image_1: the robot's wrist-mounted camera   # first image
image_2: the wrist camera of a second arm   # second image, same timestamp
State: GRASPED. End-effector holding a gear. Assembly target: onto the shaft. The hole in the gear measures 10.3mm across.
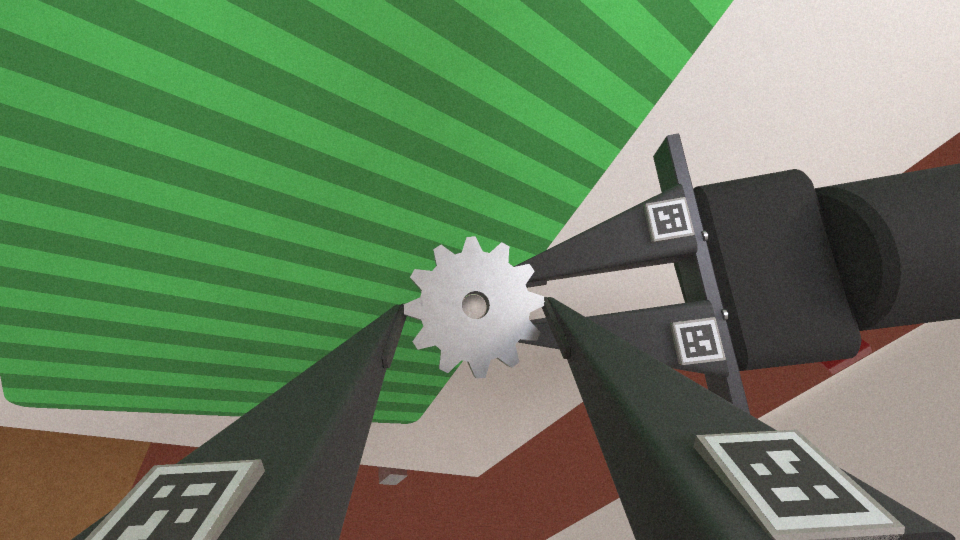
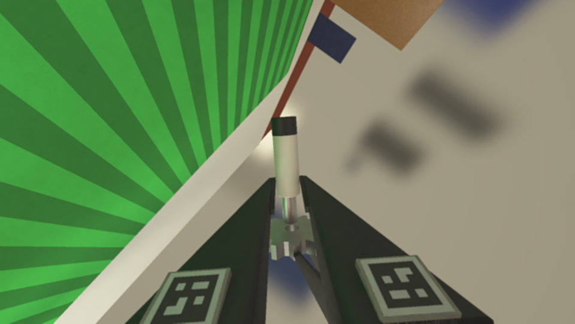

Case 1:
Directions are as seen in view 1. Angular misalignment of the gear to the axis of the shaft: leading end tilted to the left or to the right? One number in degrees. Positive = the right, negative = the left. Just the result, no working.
-6
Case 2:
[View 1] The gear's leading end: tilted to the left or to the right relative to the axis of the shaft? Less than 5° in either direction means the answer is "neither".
Left
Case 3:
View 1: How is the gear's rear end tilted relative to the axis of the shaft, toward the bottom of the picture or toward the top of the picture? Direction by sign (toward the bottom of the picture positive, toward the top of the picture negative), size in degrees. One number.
-1
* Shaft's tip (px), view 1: (473, 306)
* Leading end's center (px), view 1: (473, 307)
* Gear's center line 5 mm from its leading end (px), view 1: (474, 305)
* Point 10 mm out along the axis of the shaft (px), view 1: (473, 304)
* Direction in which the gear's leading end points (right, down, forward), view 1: [-0.12, 0.19, 0.97]
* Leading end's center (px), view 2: (291, 228)
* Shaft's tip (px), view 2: (290, 220)
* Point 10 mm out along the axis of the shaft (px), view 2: (291, 234)
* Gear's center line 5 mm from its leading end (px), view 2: (292, 235)
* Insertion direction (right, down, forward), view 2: [-0.06, -0.98, -0.21]
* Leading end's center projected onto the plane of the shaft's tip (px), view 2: (291, 220)
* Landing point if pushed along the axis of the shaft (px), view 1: (473, 308)
